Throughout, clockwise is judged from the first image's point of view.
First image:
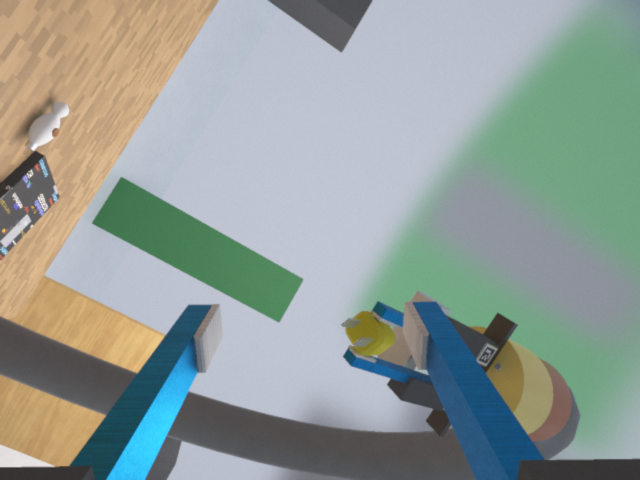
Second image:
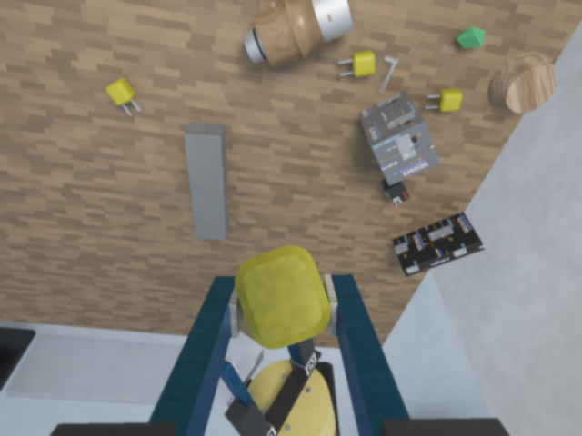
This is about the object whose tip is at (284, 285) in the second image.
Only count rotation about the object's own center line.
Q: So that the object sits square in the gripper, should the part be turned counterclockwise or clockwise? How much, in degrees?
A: counterclockwise, 19°
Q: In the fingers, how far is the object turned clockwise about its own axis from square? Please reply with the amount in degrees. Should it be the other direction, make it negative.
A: 19
